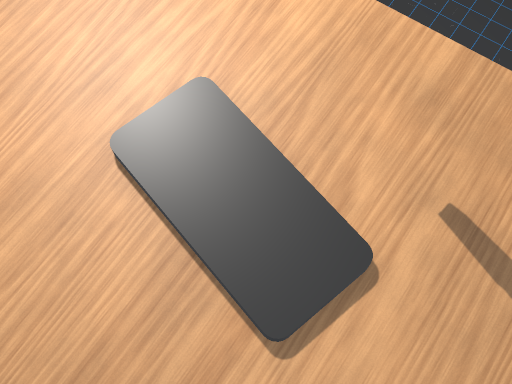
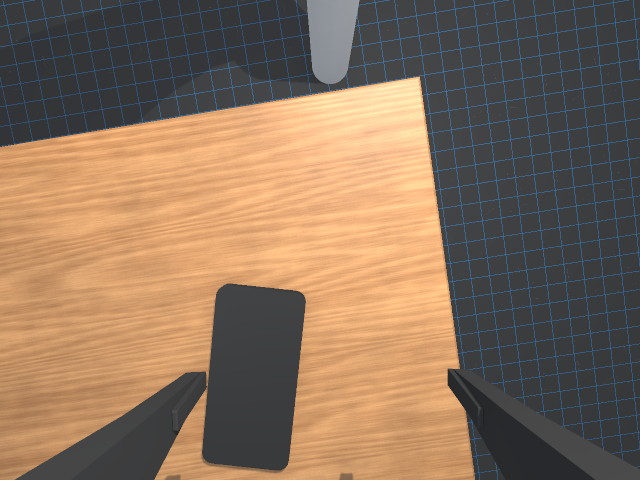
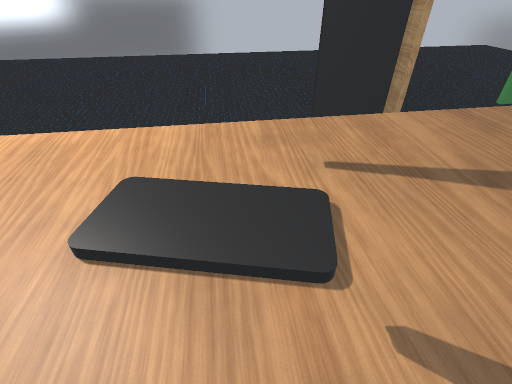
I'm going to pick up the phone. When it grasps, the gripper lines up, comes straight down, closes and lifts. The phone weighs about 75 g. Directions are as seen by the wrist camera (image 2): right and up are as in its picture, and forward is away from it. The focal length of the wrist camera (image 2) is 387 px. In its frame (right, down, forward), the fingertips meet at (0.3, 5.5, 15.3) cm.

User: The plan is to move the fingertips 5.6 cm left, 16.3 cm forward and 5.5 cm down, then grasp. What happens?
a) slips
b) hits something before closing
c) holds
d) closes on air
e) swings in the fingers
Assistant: c

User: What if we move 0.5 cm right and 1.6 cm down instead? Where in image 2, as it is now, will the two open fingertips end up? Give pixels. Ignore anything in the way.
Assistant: (220, 420) and (460, 417)

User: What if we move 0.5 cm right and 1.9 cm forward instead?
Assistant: (229, 363) and (443, 361)
